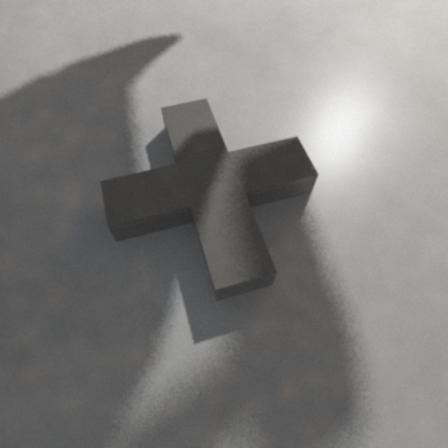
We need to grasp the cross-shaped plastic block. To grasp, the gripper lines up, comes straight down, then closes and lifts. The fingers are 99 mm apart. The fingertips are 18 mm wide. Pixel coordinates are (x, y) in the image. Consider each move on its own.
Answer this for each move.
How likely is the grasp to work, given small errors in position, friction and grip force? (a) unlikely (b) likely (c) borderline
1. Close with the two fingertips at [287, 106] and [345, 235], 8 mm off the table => b
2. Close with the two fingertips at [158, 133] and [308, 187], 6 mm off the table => a
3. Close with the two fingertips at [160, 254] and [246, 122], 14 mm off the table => c
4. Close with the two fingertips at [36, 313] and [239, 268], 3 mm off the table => a
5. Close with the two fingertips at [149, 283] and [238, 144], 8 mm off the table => b
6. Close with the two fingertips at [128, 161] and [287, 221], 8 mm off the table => b
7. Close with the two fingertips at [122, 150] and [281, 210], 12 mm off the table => b
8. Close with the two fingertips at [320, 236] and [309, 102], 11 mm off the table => a
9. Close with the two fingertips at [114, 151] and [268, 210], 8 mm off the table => b
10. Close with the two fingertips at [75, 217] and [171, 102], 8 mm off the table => a
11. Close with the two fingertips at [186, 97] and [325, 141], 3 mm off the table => a
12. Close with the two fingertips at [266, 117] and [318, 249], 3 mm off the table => b
